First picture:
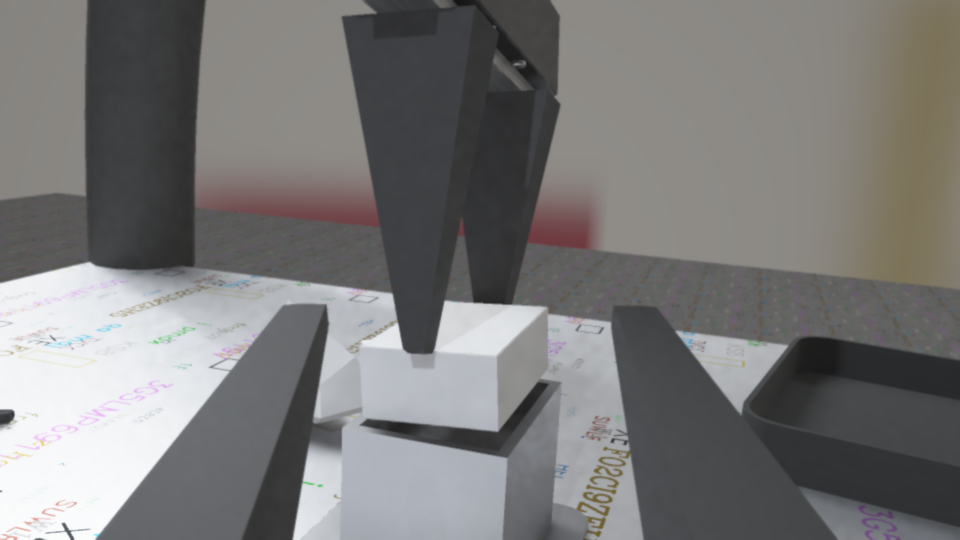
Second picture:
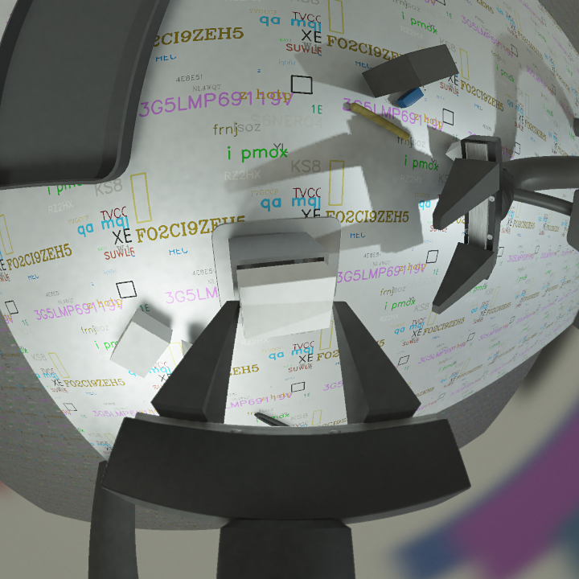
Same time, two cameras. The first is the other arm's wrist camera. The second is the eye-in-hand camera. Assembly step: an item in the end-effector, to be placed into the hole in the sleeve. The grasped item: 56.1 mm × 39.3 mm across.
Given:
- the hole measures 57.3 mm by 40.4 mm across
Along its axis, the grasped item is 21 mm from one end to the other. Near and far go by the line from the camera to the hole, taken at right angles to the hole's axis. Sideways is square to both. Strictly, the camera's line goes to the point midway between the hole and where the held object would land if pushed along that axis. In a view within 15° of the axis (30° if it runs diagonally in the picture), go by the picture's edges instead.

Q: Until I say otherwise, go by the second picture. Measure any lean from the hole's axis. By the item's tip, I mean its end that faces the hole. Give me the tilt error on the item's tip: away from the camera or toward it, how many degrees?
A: Toward the camera, 4.2°

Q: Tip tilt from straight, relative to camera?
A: 4.2° toward the camera.

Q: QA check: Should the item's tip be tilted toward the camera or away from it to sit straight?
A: The tip should be tilted 4.2° away from the camera.

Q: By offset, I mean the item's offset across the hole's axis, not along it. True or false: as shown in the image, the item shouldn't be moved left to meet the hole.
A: True
